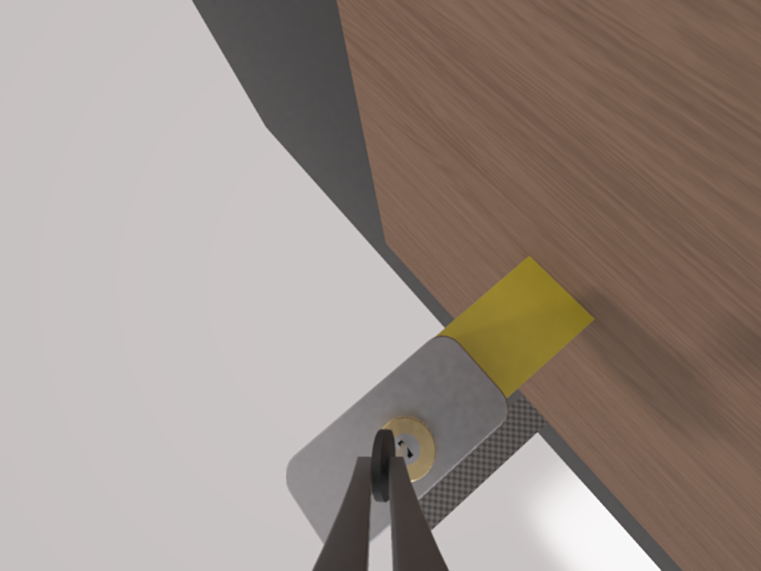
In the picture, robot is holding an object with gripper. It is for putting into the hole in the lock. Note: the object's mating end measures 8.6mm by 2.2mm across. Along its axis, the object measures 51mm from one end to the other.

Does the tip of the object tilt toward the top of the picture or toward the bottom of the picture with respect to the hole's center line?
down

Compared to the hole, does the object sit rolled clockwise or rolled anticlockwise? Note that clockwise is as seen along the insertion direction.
clockwise

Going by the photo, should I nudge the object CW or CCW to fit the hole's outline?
Nudge it 40° CCW.

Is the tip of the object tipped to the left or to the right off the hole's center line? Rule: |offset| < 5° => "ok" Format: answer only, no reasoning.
right

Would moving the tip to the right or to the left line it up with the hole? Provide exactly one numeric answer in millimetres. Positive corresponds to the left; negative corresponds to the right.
-0.1

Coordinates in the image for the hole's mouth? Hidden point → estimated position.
(405, 449)

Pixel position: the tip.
(405, 450)

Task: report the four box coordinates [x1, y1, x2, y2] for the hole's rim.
[397, 439, 413, 458]

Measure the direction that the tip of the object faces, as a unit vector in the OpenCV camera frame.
[0.27, 0.30, 0.92]

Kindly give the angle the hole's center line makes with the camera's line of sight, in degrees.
10°

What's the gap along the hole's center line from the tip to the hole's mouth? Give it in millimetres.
Hard to tell when looking along the axis: probably 0 to 8 mm. A side view would settle it.

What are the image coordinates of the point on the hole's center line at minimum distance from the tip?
(405, 451)

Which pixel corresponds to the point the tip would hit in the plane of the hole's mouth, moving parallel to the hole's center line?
(405, 448)
